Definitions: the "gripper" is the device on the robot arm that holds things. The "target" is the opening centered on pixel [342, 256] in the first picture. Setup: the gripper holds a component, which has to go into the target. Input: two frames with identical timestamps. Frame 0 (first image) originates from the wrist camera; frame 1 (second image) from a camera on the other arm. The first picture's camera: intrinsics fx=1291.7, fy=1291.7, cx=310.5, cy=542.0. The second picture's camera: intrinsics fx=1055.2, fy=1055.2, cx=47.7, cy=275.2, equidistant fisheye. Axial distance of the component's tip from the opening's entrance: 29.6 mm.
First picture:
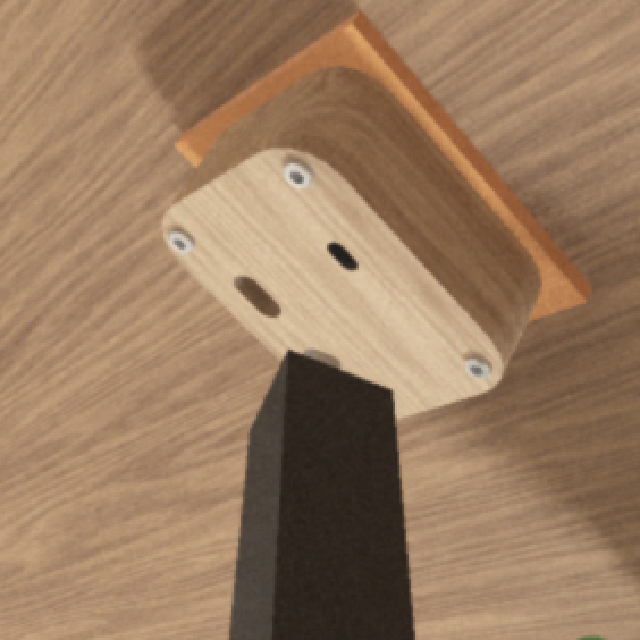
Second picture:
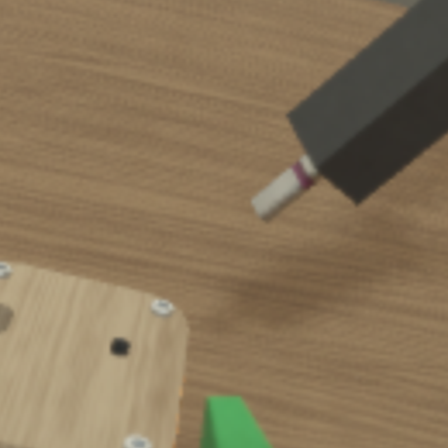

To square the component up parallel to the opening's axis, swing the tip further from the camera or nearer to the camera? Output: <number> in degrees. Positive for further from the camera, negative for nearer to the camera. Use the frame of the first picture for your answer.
-32
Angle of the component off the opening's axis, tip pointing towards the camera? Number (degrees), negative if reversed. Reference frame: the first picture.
-32
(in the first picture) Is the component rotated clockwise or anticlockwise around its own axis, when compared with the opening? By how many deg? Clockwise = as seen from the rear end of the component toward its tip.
anticlockwise, 25°
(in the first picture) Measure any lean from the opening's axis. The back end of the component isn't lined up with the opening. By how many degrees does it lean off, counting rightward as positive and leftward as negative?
+12°
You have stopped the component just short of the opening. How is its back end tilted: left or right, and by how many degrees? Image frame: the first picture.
Right, 12°
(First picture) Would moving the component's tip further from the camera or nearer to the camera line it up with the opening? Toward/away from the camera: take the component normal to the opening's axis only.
further
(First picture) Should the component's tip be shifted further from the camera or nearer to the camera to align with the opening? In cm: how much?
further, 1.6 cm
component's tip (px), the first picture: x=321, y=361
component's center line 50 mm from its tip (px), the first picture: x=318, y=594
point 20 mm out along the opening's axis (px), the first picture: x=286, y=352
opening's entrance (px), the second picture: x=120, y=347
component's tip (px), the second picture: x=259, y=211
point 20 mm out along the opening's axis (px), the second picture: x=143, y=246
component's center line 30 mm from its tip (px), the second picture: x=402, y=92
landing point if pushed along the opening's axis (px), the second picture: x=215, y=361
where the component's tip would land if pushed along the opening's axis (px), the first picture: x=407, y=207
